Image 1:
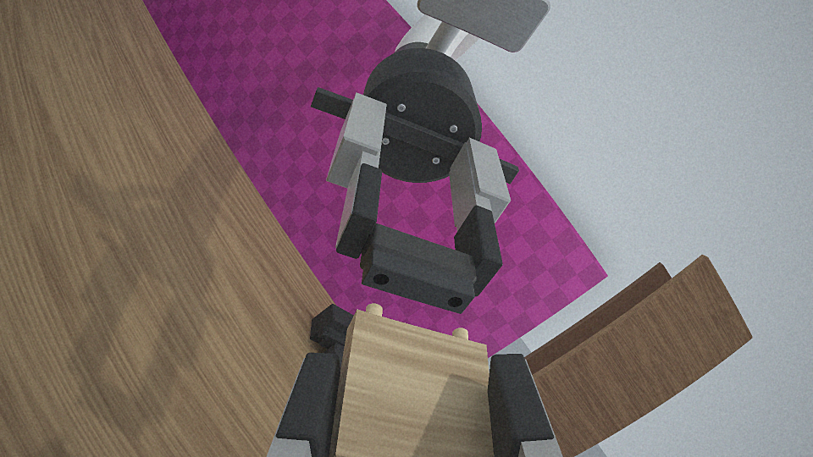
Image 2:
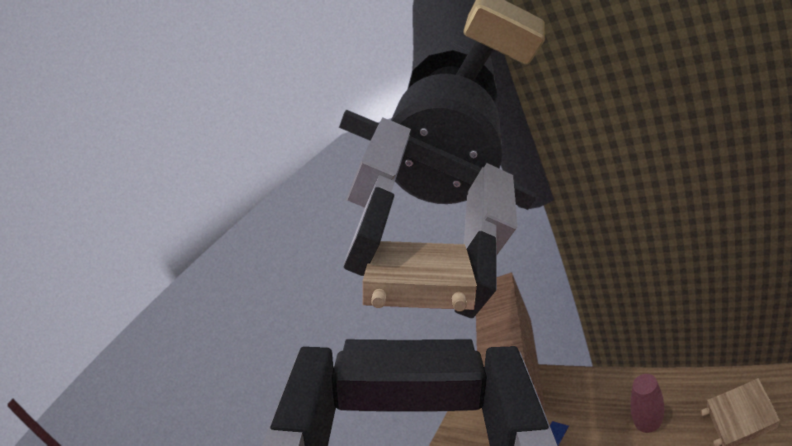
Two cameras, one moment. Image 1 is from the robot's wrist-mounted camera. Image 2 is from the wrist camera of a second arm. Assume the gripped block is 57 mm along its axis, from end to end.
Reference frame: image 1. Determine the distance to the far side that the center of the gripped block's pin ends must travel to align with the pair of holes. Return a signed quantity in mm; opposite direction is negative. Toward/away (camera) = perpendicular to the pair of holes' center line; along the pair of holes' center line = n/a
+9.2

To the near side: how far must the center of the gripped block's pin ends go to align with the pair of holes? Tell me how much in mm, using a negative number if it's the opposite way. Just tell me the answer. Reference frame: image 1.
-9.2

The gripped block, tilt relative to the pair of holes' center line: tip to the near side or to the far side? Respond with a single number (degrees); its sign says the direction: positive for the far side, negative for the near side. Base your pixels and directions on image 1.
+1

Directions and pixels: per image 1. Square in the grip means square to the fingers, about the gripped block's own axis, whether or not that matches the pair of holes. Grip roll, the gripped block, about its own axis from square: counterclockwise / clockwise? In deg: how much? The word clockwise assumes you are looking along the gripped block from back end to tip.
Clockwise, 22°

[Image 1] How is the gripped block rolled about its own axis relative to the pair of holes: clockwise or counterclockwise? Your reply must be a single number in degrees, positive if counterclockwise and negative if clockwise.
+2

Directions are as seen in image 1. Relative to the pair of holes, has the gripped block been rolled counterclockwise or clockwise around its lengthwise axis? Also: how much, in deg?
Counterclockwise, 2°
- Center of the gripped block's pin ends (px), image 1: (418, 320)
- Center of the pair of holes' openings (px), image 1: (419, 291)
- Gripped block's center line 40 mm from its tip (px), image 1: (415, 425)
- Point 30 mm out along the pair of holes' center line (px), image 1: (419, 354)
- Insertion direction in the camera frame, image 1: [0.02, -0.63, 0.77]
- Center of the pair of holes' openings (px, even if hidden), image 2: (408, 353)
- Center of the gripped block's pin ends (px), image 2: (419, 304)
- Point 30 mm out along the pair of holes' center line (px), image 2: (408, 313)
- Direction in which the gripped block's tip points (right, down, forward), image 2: [-0.05, 0.29, -0.96]
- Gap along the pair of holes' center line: 22.1 mm
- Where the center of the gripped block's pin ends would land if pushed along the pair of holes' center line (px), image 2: (420, 333)
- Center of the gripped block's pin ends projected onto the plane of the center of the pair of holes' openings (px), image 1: (418, 274)

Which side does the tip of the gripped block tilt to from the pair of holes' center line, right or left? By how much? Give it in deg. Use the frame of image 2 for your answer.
Left, 2°
